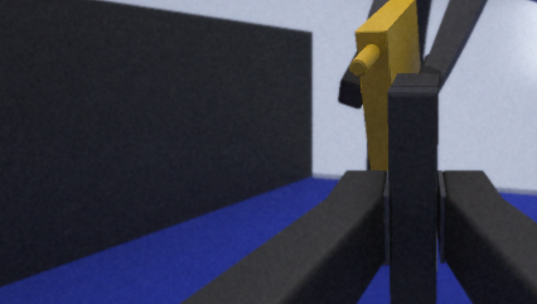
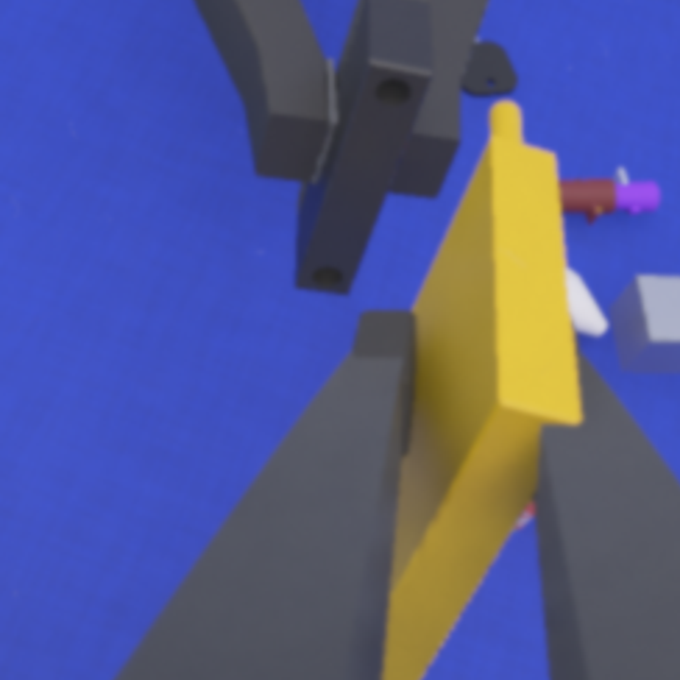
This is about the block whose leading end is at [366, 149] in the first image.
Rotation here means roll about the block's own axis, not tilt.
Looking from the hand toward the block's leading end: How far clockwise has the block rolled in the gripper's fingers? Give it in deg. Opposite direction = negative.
20.2
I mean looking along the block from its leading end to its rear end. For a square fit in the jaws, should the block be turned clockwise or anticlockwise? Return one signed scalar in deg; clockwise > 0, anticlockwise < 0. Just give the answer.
20.2
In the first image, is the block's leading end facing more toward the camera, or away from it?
toward
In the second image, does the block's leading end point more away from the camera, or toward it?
away
